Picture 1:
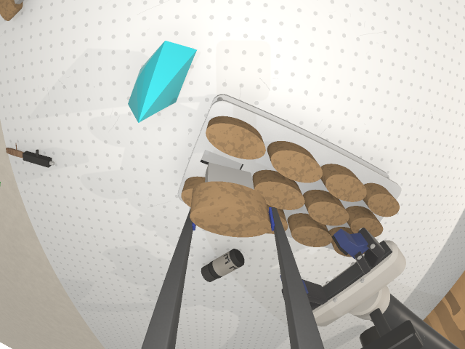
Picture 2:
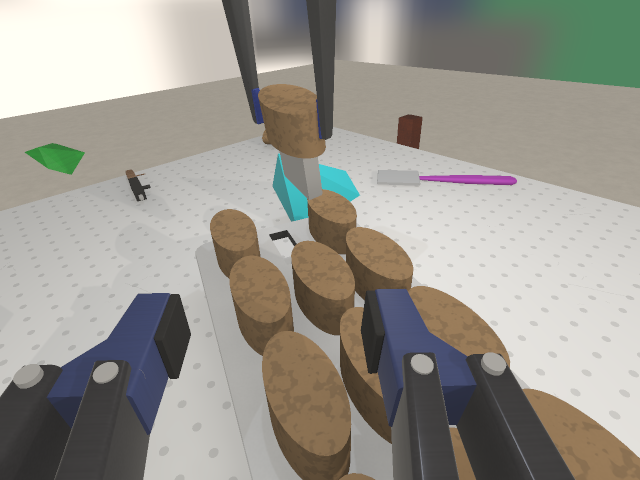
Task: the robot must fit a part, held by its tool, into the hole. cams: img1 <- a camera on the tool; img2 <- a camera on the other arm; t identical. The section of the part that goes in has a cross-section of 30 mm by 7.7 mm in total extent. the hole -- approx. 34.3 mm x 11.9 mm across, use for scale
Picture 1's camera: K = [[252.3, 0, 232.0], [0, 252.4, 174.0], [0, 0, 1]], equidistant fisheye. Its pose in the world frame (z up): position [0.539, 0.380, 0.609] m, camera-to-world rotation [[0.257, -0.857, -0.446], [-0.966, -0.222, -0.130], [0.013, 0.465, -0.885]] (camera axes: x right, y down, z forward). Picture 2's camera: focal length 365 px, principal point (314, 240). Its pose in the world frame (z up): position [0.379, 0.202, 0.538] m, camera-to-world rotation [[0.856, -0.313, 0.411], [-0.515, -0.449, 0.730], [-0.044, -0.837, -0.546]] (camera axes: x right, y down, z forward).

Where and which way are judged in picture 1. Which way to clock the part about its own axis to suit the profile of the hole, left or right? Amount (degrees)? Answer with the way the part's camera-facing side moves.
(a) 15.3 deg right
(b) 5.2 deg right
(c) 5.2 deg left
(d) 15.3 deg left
b

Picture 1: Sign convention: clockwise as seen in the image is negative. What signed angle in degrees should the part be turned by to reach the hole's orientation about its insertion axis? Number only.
-5.2

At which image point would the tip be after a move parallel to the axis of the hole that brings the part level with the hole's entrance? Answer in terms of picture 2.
(306, 241)

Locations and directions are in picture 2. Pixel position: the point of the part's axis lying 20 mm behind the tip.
(297, 151)

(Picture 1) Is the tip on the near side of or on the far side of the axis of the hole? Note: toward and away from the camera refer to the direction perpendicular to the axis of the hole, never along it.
Near side

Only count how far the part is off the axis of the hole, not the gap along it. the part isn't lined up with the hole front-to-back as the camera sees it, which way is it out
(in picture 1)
forward, toward the camera

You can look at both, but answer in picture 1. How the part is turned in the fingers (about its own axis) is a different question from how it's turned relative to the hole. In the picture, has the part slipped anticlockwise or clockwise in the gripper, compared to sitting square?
clockwise

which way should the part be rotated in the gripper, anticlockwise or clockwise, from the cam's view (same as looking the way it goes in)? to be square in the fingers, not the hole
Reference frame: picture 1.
anticlockwise

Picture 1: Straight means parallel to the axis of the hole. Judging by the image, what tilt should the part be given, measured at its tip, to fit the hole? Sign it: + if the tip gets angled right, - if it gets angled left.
2.7°

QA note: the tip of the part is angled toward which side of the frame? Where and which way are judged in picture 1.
Left

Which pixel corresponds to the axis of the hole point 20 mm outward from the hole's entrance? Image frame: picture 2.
(283, 216)

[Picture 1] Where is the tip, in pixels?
(228, 171)

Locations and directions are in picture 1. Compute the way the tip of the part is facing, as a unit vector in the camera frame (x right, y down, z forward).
[-0.05, -0.60, 0.80]

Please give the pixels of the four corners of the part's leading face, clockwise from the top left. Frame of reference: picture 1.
(209, 162), (249, 172), (246, 180), (206, 171)

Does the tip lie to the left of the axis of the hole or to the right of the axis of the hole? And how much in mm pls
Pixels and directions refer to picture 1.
Right, 5.1 mm

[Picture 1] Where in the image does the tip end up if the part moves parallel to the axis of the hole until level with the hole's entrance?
(228, 151)

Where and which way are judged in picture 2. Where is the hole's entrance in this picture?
(287, 246)

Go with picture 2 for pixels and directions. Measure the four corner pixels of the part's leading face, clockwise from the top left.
(285, 176), (297, 172), (321, 195), (309, 200)

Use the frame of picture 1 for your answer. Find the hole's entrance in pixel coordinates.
(221, 163)

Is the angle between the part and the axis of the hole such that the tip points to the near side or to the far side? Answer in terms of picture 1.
Near side

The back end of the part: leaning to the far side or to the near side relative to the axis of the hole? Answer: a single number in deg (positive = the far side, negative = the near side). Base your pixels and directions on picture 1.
+8.9

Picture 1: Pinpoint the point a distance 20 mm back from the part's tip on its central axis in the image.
(229, 190)

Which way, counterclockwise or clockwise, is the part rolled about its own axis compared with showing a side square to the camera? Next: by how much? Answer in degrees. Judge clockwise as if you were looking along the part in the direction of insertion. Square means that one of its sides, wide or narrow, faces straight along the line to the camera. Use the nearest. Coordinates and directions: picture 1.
Clockwise, 20.8 deg

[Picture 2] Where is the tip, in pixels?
(302, 185)

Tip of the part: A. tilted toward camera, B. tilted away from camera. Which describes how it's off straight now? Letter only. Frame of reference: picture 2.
B

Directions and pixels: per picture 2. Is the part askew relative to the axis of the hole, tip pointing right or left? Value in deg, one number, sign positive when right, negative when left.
+5.3

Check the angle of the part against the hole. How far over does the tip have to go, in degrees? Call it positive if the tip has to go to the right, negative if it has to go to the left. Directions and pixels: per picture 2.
-5.3°
